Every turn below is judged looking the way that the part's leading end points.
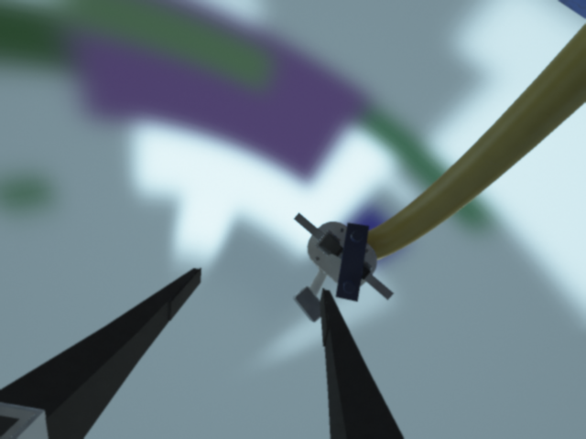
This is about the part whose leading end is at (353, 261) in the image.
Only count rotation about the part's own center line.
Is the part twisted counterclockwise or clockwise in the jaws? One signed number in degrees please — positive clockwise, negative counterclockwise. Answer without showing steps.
+31
